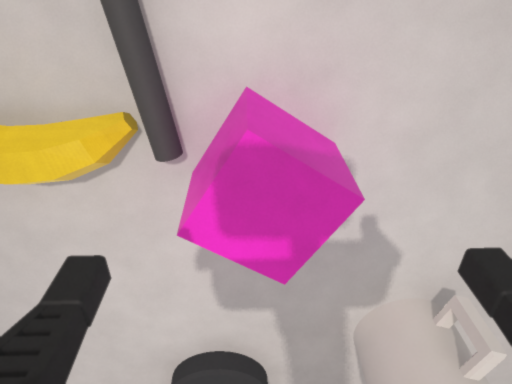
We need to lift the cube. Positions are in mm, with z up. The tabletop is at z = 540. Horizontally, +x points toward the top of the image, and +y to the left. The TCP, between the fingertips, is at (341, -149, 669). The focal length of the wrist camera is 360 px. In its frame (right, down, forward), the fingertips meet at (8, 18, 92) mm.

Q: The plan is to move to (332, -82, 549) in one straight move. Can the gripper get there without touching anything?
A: No
